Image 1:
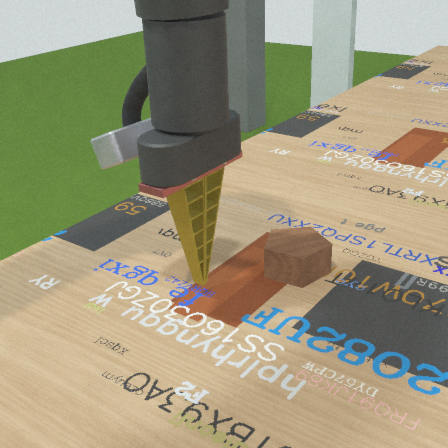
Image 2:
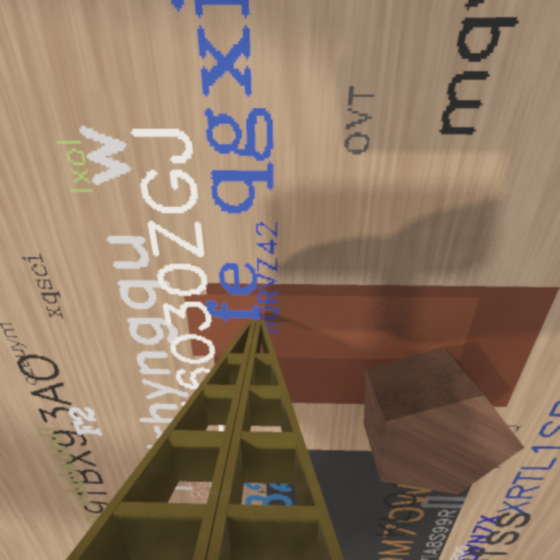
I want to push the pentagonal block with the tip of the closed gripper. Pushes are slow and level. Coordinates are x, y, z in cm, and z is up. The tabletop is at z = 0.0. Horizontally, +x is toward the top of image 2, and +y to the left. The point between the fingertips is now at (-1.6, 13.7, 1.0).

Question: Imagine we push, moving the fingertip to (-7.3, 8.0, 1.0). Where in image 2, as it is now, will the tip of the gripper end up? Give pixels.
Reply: (391, 441)

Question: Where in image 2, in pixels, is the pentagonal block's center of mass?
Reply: (428, 420)

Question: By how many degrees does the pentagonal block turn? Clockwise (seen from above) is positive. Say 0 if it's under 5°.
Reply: -26
